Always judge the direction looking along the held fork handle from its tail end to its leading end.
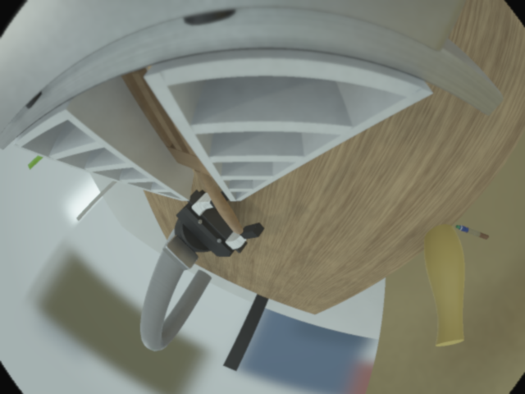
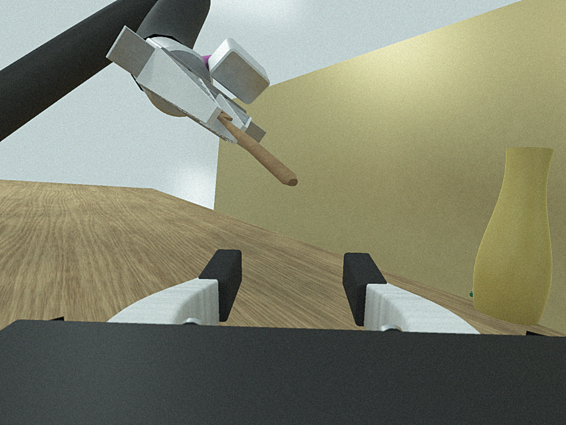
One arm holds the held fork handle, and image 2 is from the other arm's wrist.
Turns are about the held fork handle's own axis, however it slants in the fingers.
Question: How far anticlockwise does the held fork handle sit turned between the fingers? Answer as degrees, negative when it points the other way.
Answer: -23
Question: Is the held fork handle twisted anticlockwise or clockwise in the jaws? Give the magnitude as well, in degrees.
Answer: clockwise, 23°
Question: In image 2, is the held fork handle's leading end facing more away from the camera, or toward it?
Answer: toward
